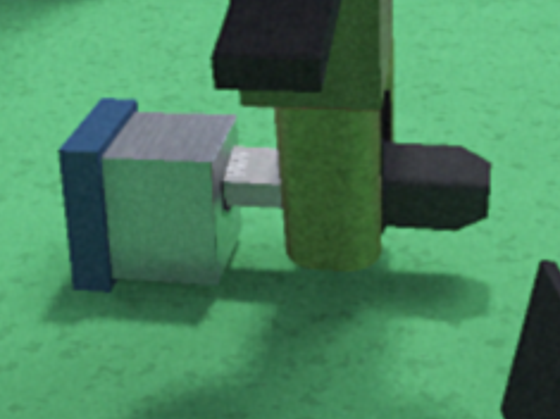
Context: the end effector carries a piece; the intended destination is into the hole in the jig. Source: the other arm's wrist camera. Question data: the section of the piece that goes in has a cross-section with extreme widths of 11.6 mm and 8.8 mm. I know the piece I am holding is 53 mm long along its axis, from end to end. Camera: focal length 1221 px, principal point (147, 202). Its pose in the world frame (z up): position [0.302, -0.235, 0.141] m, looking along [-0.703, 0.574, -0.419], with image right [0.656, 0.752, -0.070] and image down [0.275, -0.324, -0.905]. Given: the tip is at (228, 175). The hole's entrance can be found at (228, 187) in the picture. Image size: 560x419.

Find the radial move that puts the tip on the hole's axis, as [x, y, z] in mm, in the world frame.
[0.0, 0.1, -2.9]
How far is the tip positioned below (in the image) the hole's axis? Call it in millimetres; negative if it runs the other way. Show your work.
Tip at (228, 175), hole at (228, 187)
Gap along the axis ≈ 0.3 mm
Pushed straight in, it lands at (227, 175)
Its miss has a component of 12.2 px up in the image
Scale that way ≈ 4.75 px/mm
Offset = 12.2 / 4.75 = 2.6 mm
Final answer: -2.6
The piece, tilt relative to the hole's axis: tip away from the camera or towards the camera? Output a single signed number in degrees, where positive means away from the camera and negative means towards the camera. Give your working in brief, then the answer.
If it were straight, the piece would be seen about 79° from end-on
It's seen about 79° from end-on
Its tail end leans 79 - 79 = 0°
Final answer: 0
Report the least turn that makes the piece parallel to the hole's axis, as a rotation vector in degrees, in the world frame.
[1, -1, 0]
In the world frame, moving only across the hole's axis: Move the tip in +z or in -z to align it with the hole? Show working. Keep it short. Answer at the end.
Move down in the image ≈ 2.6 mm, along [0.23, -0.34, -0.91]
Move away from the camera ≈ 1.3 mm, along [-0.51, 0.75, -0.42]
z: 2.6 × -0.91 + 1.3 × -0.42 = -2.9 mm
Final answer: -z
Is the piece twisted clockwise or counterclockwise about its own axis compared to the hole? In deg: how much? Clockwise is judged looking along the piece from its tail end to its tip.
counterclockwise, 15°
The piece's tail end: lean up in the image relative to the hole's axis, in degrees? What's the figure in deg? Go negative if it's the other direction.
-1
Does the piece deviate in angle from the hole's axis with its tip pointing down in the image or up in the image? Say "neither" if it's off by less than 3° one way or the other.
neither
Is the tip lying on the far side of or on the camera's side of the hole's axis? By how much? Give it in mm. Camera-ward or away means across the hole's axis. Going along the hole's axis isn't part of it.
Unclear from this view: somewhere between 7.0 mm to the camera's side and 4.0 mm to the far side. I'd look again from closer, or from another side.
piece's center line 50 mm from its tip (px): (475, 189)
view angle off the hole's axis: 79°
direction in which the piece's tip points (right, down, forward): [-0.97, -0.06, 0.25]
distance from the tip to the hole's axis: 2.9 mm
